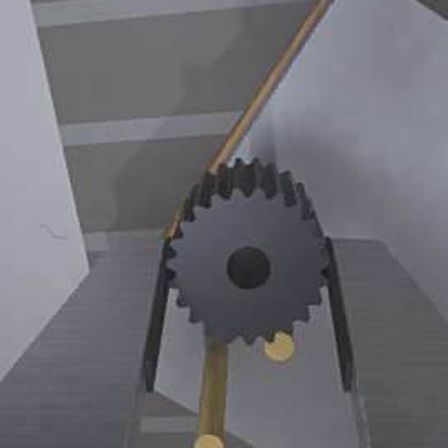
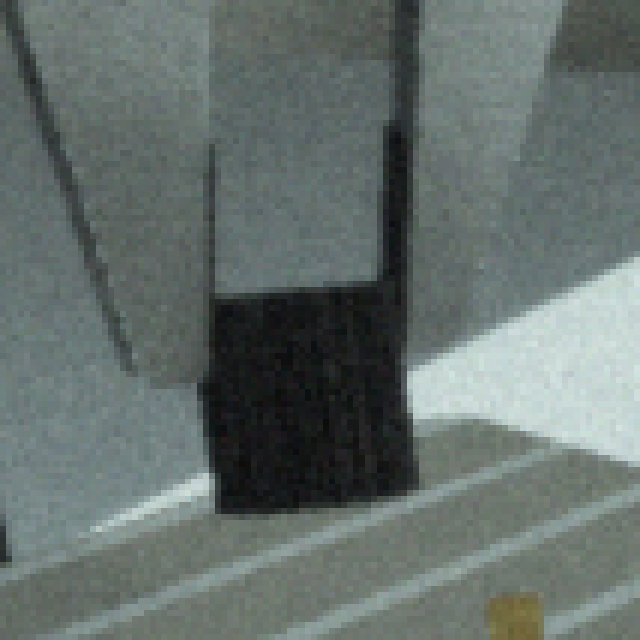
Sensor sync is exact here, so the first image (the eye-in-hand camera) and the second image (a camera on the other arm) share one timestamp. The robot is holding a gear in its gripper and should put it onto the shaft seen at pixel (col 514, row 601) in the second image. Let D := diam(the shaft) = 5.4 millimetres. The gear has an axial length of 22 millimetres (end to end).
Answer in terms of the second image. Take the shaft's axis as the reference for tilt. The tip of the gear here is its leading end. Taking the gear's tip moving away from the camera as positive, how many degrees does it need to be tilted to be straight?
3°
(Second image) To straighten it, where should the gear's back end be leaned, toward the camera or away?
It should be leaned toward the camera.
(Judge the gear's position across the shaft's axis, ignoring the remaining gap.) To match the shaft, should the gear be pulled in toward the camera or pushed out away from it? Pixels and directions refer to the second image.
Pulled in
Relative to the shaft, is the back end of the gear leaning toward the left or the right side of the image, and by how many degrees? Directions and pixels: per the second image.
Toward the left side, 2 degrees
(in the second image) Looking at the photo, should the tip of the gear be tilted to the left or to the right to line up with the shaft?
To the left.
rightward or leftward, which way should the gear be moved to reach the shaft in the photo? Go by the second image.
rightward
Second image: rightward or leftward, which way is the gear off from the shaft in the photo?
leftward
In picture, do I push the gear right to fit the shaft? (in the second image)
Yes
